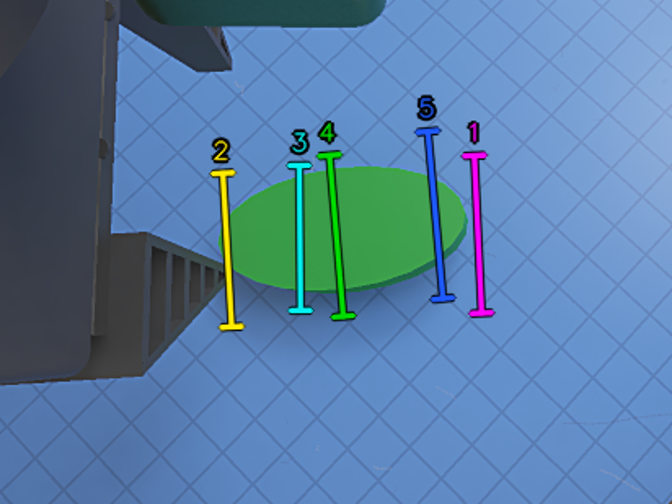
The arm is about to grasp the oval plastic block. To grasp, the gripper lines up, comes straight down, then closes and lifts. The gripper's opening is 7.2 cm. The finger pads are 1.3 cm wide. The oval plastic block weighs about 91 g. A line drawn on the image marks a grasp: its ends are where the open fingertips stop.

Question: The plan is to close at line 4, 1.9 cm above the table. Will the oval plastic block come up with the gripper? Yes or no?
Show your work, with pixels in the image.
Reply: Open fingertips: (329, 155) and (343, 316)
Way in: clear.
The fingers overlap it by 0.4 cm from their tips.
Width at the pads: 5.3 cm
Once gripped, the pads press on it head-on.
Weight: about 91 g
Center of mass: (348, 231), 0.4 cm horizontally from the middle of where it's gripped
The pads can hold that.
Answer: Yes
